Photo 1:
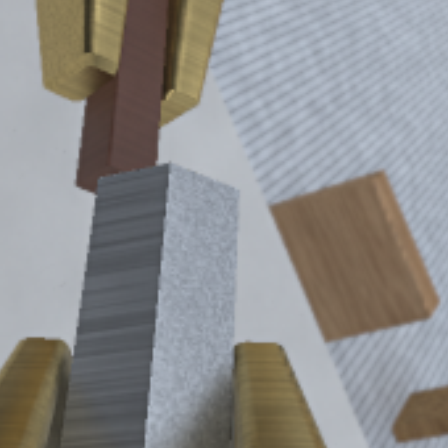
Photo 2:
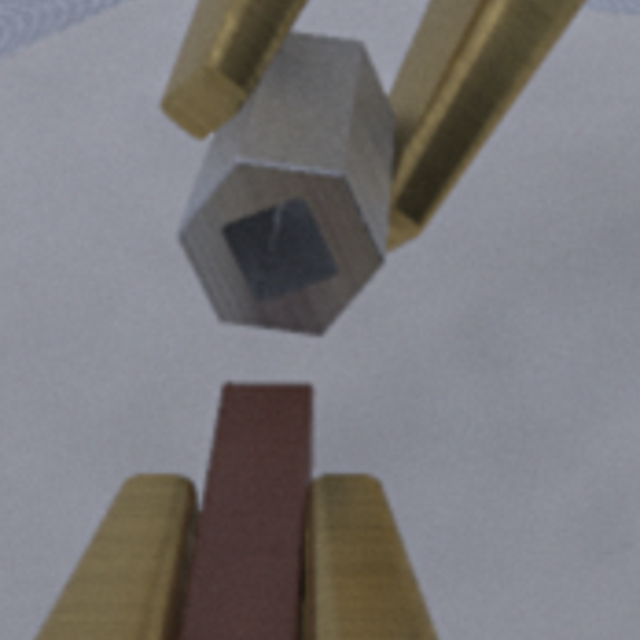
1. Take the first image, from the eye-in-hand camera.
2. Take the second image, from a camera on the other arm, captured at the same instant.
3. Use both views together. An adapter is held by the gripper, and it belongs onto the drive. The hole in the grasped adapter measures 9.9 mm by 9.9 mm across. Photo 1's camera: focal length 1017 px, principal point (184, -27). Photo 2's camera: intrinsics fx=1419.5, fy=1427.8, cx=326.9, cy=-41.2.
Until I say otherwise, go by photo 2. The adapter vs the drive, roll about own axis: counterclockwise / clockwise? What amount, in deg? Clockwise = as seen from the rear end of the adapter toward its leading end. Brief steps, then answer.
Across its leading end, its midline runs from (196, 280) to (364, 219)
Matched to the drive, that would run from (188, 247) to (371, 253)
So it's rolled about 23° clockwise
So: 23 degrees clockwise

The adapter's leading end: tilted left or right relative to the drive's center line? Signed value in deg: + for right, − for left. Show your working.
Leading end at (279, 250)
30 mm back along its center line: (304, 137)
If it were straight, that would be at (293, 141)
The difference has a component of 10.4 px right
At about 7.9 px/mm, that's 10.4 / 7.9 = 1.3 mm
Its rear end leans asin(1.3 / 30) = 2° that way, so its leading end points left
So: -2

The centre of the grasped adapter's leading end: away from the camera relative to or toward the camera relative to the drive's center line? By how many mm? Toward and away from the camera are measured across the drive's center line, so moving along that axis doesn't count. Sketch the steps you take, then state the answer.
Photo 2: leading end at (279, 250), drive at (268, 423)
Photo 1: leading end at (167, 202), drive at (115, 185)
Let g be the gap along the axis, d the offset away from photo 2's camera, and s the offset to the right in photo 2
s ≈ -1.0 mm
In photo 2 it looks 17.4 mm out along the axis: 0.55 g - 0.83 d = 17.4
In photo 1 it looks 1.7 mm out along the axis: 0.89 g + 0.41 d - 0.21 s = 1.7
Solving: g = 8.7 mm, d = -15.2 mm
So: 15.2 mm toward
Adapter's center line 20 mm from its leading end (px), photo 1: (155, 340)
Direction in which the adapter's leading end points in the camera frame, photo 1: [0.07, -0.74, 0.66]
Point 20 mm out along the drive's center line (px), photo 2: (279, 324)
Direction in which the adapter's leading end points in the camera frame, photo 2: [-0.07, 0.28, -0.96]
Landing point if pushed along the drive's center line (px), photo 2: (274, 290)
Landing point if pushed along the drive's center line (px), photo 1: (170, 148)
